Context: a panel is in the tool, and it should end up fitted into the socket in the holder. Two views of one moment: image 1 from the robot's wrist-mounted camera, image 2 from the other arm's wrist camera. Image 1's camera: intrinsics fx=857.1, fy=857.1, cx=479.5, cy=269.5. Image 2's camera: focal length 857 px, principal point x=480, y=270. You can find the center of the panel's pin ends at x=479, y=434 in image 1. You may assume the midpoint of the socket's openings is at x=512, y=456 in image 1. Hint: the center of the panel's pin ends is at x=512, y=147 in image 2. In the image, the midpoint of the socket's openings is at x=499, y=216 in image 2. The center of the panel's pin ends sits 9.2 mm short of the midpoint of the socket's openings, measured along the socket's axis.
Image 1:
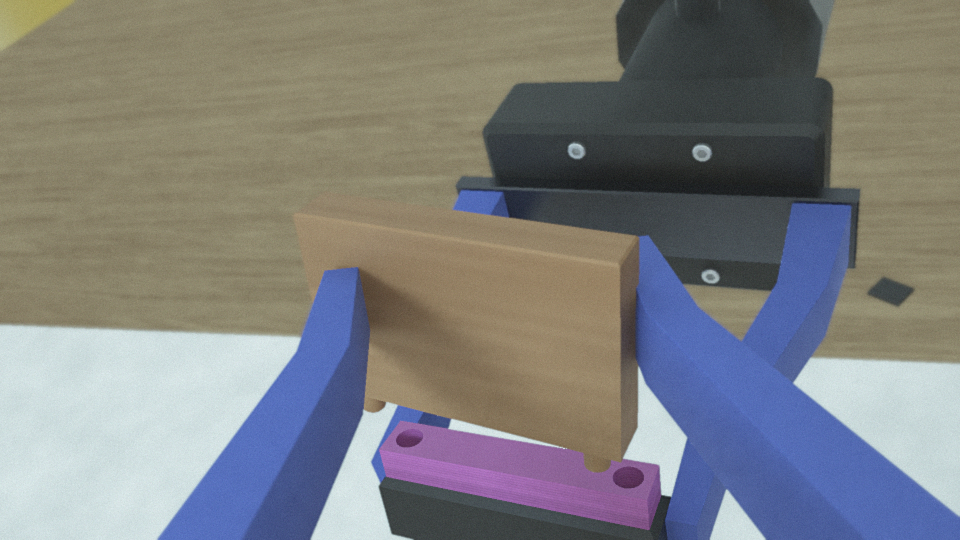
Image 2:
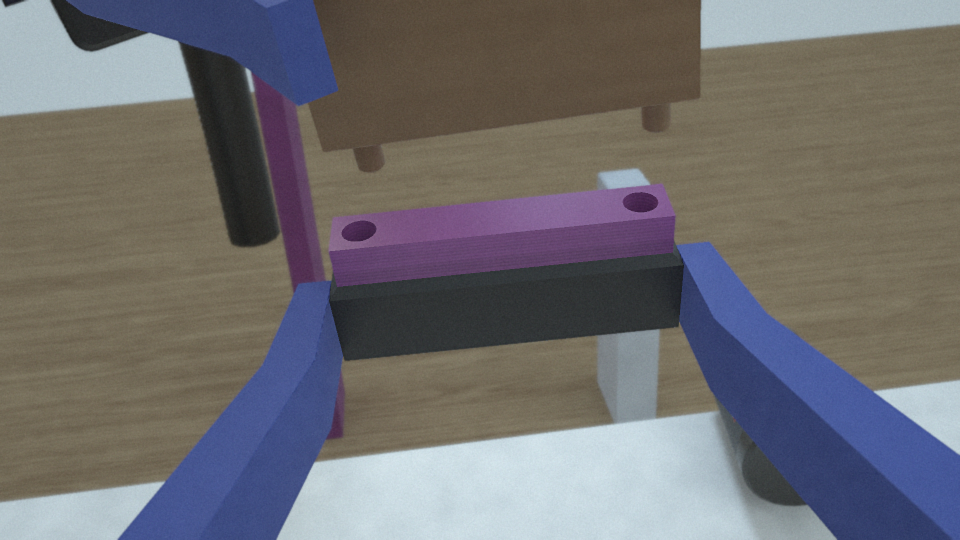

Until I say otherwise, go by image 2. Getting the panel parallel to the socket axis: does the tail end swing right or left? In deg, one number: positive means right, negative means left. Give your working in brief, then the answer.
Leading end at x=512, y=147
20 mm back along its center line: x=494, y=27
If it were straight, that would be at x=504, y=26
The difference has a component of 9.7 px left
At about 7.03 px/mm, that's 9.7 / 7.03 = 1.4 mm
Its tail end leans asin(1.4 / 20) = 4° that way, so its leading end points right
Final answer: 4

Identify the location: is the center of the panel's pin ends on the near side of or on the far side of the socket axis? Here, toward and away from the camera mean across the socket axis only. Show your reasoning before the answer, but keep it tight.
Image 2: leading end at x=512, y=147, socket at x=499, y=216
Image 1: leading end at x=479, y=434, socket at x=512, y=456
Let g be the gap along the axis, d the offset away from image 2's camera, and s the offset to the right in image 2
s ≈ 2.9 mm
In image 2 it looks 10.6 mm out along the axis: 0.81 g + 0.58 d - 0.01 s = 10.6
In image 1 it looks 4.8 mm out along the axis: 0.76 g - 0.56 d + 0.33 s = 4.8
Solving: g = 9.1 mm, d = 5.6 mm
Final answer: far side

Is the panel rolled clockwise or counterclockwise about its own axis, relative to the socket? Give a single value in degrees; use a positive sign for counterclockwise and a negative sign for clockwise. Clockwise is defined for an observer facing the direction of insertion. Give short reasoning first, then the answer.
Across its leading end, its midline runs from x=359, y=169 to x=670, y=125
Matched to the socket, that would run from x=358, y=172 to x=669, y=121
So it's rolled about 3° clockwise
Final answer: -3

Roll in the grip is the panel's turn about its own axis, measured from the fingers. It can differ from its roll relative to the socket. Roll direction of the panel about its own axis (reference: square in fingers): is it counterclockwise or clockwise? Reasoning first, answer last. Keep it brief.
Across its leading end, its midline runs from x=359, y=169 to x=670, y=125
Square in the fingers, that would run from x=372, y=210 to x=637, y=91
So it's rolled about 30° clockwise
Final answer: clockwise

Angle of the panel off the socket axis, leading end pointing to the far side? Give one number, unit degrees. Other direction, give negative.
0
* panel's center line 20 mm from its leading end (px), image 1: x=469, y=344
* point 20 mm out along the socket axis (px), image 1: x=497, y=371
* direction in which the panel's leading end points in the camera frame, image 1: [0.09, 0.86, 0.50]
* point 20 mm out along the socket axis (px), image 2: x=490, y=104
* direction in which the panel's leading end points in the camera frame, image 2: [0.15, 0.76, 0.63]
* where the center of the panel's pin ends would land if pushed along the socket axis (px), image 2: x=515, y=195
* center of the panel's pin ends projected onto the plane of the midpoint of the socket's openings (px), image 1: x=486, y=472

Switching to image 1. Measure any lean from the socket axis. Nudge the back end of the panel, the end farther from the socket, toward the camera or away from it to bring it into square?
Away from it

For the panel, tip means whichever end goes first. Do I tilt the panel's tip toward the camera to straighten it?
Yes.
